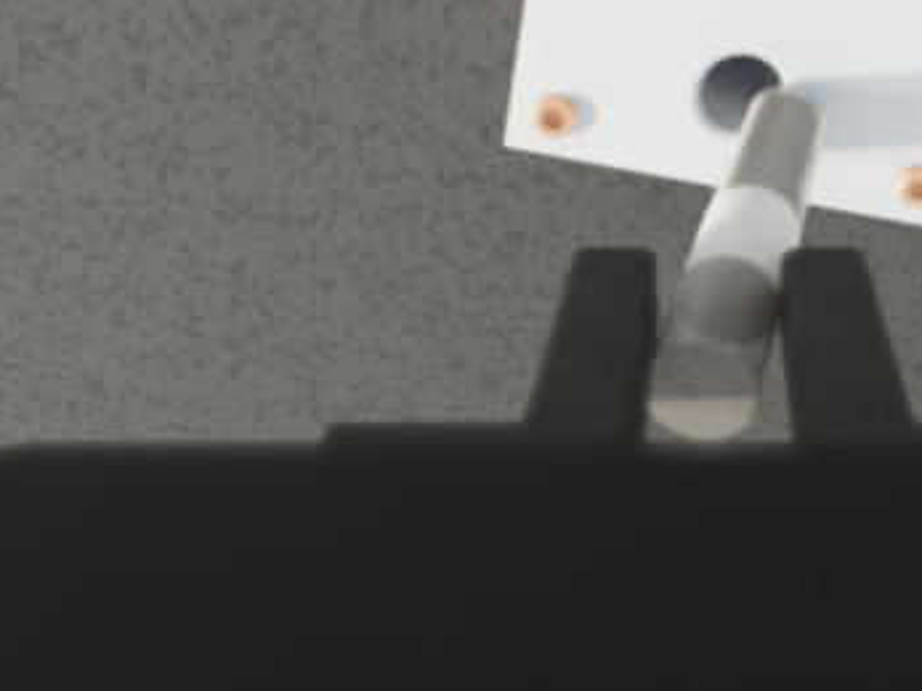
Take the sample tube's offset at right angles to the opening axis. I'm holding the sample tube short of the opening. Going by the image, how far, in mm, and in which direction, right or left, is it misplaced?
5.2 mm, right

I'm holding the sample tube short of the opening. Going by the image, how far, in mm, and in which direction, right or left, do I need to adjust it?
5.2 mm, left

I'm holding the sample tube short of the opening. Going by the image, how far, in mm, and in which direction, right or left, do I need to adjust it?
5.2 mm, left

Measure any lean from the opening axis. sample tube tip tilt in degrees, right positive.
10

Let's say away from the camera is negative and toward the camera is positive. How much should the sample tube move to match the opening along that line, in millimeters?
+3.1 mm

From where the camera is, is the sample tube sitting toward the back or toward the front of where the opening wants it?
back

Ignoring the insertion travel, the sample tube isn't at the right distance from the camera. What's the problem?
It's too far from the camera.
